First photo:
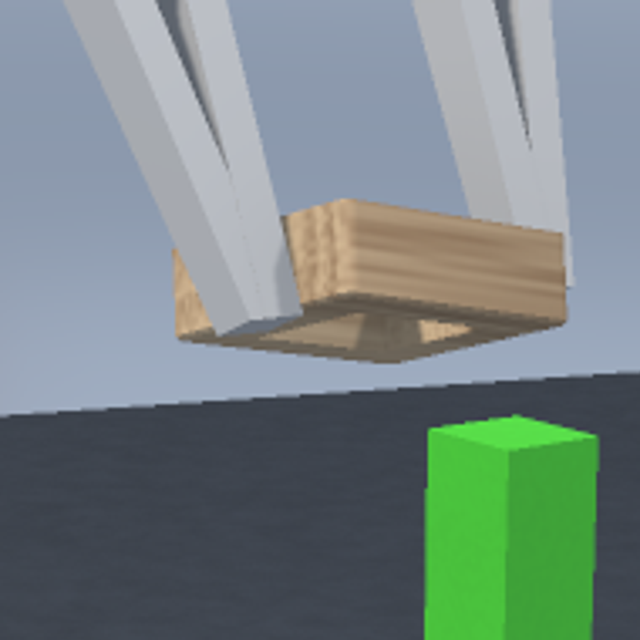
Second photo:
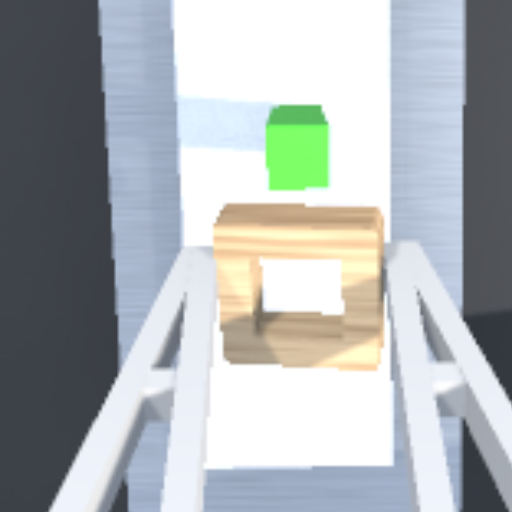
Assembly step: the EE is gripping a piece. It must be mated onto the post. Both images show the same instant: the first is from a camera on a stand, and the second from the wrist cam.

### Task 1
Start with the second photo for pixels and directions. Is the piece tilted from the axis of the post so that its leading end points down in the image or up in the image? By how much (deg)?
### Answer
up, 17°

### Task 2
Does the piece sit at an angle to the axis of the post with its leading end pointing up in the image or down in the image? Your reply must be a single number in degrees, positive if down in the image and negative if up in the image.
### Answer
-17

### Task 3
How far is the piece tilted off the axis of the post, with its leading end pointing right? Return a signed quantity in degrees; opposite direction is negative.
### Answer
10

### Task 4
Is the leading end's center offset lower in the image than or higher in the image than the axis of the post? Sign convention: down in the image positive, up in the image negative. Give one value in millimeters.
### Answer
15.2

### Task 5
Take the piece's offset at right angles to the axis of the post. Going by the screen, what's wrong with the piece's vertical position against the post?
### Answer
It's low
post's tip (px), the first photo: (513, 432)
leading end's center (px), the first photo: (372, 333)
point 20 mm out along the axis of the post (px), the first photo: (519, 149)
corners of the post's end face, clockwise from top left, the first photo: (427, 429), (517, 415), (598, 436), (508, 450)
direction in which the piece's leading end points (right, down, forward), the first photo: [0.04, 1.00, -0.01]
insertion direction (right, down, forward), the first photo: [-0.05, 0.94, 0.33]
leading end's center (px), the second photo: (305, 274)
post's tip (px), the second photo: (298, 158)
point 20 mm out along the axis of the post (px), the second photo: (298, 175)
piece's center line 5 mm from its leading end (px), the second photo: (299, 292)
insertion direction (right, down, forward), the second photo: [0.03, -0.21, 0.98]
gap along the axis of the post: 5.0 mm
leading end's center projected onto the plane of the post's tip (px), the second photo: (304, 266)
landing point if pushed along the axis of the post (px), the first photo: (371, 398)
